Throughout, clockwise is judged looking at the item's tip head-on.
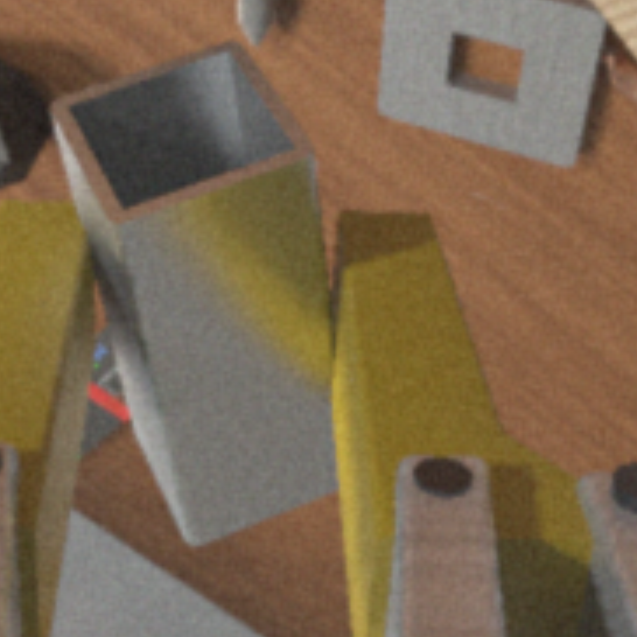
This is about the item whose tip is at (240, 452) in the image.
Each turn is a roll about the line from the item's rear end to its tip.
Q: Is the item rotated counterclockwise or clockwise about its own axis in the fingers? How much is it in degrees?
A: 22 degrees clockwise
